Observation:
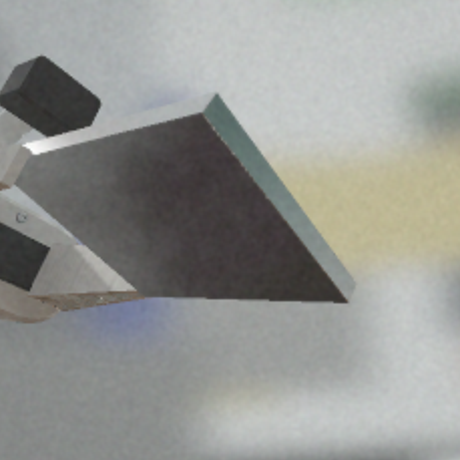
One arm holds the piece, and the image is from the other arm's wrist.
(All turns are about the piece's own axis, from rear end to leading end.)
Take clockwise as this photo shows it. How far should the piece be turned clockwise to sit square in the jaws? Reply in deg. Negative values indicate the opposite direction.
-13
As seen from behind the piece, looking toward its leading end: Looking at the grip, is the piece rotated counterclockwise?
Yes
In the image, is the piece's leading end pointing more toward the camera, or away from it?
Toward
